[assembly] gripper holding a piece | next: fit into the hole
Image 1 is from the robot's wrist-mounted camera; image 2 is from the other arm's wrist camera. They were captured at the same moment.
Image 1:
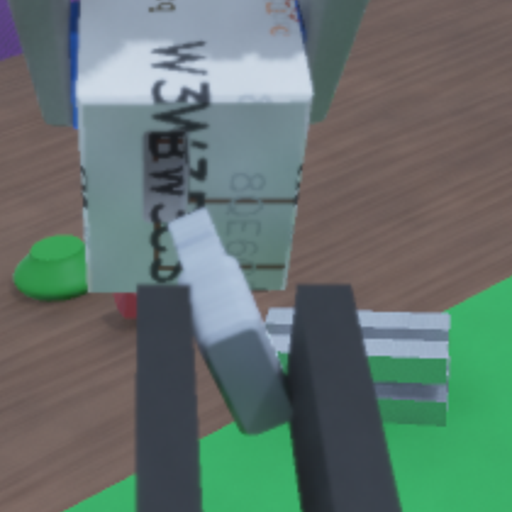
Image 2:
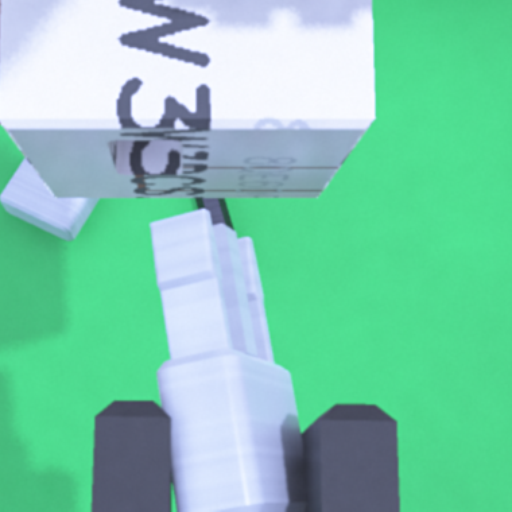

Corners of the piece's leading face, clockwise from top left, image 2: (149,223), (204,208), (252,239), (202,252)
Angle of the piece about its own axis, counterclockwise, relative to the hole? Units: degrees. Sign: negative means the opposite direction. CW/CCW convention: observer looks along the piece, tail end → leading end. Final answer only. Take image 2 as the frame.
21
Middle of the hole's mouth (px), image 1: (165,178)
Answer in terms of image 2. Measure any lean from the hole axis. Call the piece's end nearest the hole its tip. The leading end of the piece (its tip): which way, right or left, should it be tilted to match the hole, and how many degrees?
Right, 9°
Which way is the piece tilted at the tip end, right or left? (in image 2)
Left
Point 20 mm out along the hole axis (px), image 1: (169,259)
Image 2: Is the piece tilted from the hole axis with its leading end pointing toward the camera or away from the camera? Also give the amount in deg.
9° away
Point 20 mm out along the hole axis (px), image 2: (146,332)
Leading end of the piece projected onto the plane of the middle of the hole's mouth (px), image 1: (201,225)
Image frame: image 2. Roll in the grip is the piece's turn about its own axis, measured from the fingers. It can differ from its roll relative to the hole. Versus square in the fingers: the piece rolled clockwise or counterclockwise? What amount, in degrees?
22° counterclockwise
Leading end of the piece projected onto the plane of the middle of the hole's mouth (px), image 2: (203,176)
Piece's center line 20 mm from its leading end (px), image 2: (229,390)
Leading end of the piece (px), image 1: (203,253)
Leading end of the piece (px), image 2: (203,231)
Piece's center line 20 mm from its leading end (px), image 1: (229,323)
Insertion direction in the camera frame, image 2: [0.00, -0.99, 0.16]
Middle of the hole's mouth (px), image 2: (147,159)
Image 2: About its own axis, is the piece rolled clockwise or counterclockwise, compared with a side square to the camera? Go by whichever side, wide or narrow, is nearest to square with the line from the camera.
Counterclockwise
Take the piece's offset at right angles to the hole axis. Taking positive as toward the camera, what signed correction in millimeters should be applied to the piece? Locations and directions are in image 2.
+11.2 mm
